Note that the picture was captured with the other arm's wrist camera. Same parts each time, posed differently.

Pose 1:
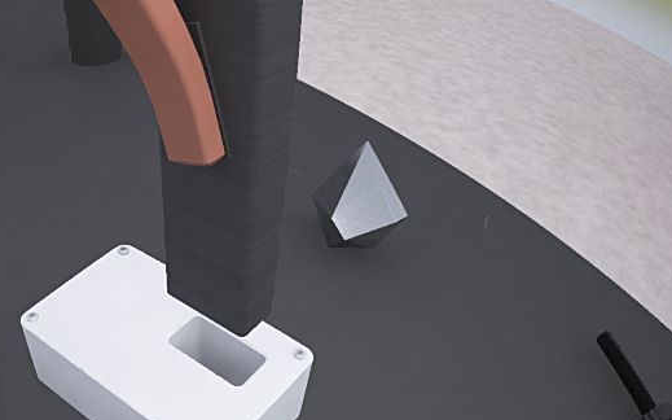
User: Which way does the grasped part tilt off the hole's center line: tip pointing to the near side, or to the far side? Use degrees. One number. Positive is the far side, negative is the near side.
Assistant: 0.0

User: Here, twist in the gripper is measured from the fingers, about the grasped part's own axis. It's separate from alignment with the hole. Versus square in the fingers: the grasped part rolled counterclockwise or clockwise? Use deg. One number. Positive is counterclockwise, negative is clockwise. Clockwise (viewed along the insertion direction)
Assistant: 0.0

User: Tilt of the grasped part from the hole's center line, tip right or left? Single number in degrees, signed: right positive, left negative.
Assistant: 0.0

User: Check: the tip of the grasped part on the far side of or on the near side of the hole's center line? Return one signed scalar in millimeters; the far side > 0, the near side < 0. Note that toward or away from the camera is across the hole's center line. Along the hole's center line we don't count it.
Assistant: 0.0
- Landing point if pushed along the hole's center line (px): [216, 347]

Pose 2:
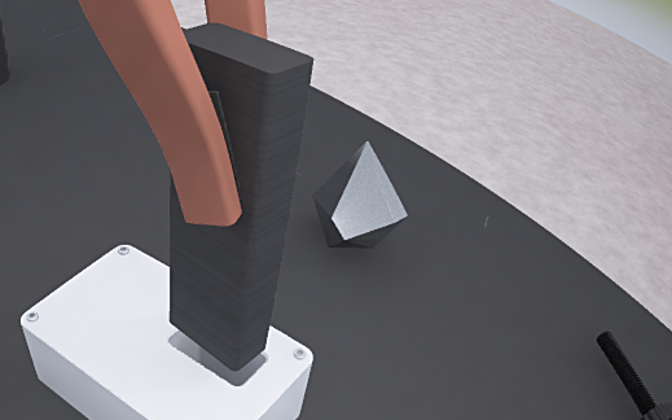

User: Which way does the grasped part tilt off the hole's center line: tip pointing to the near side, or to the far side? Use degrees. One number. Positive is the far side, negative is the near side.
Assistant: 0.3

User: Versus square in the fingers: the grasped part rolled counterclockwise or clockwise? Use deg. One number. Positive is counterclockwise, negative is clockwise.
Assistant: -19.2

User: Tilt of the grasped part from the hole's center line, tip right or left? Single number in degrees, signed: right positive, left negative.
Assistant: -2.1

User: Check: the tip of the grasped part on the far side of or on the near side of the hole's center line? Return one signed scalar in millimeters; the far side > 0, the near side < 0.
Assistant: 0.1
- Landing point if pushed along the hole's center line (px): [216, 347]

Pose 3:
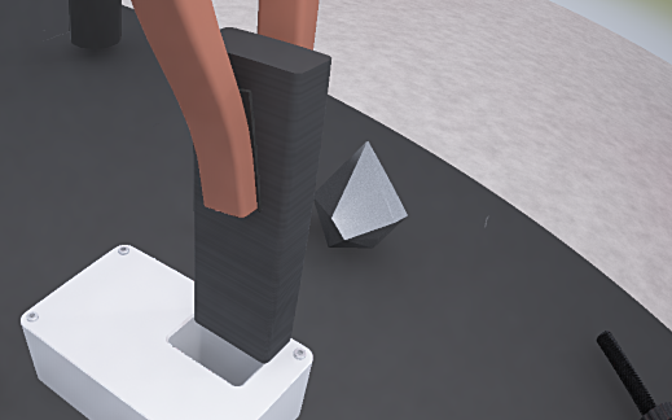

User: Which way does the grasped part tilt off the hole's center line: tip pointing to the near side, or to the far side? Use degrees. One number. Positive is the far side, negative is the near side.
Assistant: 0.0

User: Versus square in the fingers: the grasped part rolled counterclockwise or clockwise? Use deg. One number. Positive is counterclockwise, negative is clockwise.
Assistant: 0.0

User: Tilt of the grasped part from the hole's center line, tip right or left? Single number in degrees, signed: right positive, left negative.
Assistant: 0.0

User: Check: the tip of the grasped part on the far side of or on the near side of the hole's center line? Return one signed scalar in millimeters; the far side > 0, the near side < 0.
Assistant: 6.3
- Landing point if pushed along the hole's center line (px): [241, 337]

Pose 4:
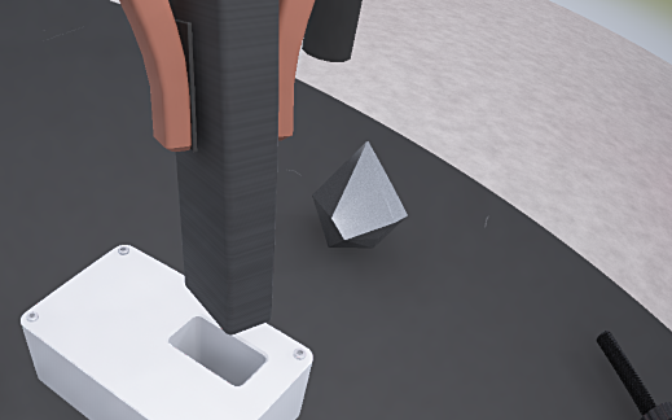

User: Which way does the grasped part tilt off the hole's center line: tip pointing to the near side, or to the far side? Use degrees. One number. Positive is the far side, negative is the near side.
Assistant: -5.7

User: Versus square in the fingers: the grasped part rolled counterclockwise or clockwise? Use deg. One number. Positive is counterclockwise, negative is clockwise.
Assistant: 8.9

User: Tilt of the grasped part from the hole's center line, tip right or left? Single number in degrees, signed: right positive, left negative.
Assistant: 2.7

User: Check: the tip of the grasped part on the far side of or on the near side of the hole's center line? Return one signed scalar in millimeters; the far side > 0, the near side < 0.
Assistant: 5.8
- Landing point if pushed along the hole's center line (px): [224, 337]

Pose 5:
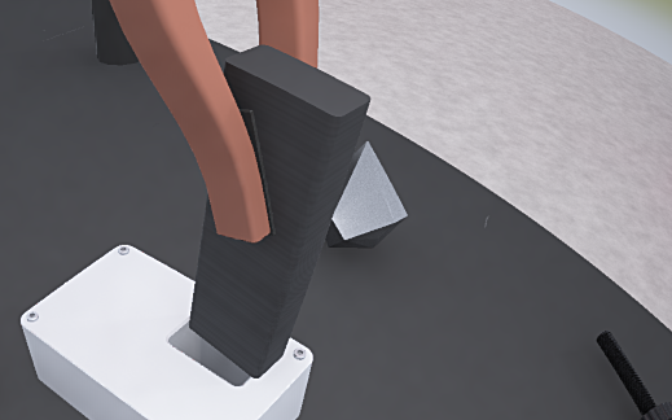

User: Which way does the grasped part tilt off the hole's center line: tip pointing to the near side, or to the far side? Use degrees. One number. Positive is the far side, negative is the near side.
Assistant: 4.3

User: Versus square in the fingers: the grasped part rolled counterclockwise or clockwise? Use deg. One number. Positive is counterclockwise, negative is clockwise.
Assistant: 0.0

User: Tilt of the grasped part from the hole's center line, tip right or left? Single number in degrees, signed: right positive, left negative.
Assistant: -6.0

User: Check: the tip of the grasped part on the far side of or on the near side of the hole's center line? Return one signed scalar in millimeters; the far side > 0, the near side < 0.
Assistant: 2.4
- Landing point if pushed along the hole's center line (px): [235, 344]

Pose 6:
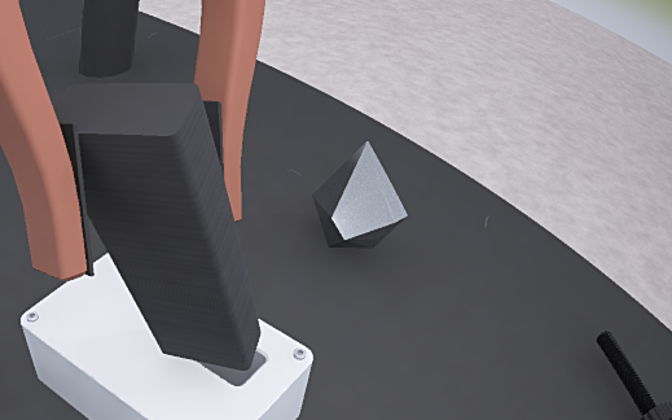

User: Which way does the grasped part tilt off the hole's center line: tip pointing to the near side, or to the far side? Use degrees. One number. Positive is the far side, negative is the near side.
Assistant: 12.6

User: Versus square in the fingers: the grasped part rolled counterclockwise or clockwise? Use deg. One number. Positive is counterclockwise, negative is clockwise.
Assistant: 27.2

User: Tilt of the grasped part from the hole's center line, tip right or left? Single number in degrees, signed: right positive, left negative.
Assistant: 11.4

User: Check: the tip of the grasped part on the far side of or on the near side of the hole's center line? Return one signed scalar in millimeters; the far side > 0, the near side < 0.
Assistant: -2.7
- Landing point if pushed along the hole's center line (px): [210, 353]

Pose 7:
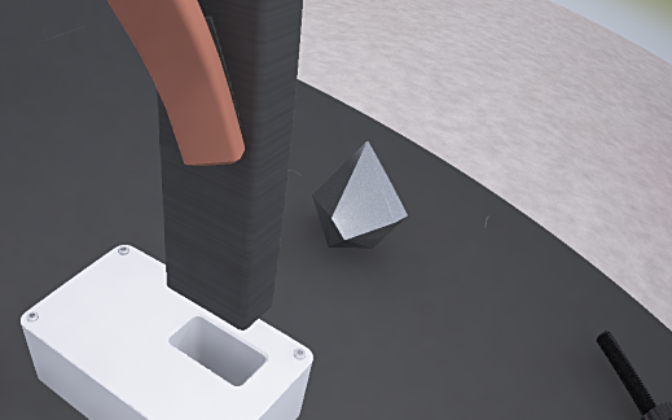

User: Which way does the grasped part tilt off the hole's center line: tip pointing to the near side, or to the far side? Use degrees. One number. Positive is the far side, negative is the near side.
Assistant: 0.0

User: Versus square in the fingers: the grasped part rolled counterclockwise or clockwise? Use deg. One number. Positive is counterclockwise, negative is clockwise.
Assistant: -23.2

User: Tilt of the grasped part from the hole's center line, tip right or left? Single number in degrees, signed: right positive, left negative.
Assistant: 0.0

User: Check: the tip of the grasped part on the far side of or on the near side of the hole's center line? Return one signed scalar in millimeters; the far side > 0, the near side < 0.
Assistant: 0.0
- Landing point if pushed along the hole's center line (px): [216, 347]

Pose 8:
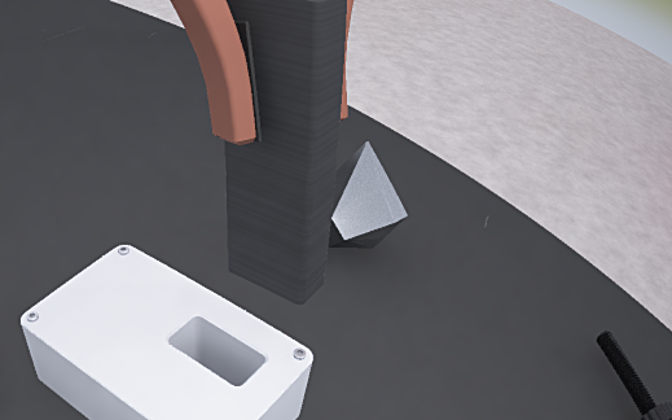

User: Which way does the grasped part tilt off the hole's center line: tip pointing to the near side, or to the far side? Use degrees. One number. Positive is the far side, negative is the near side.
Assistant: -2.1

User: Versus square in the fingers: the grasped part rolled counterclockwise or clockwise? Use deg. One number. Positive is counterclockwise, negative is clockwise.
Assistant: 21.8

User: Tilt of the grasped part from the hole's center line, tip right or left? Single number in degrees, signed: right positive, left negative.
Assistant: 3.1

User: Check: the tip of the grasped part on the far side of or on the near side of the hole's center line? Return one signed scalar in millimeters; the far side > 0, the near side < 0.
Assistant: 25.6
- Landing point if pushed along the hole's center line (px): [271, 306]
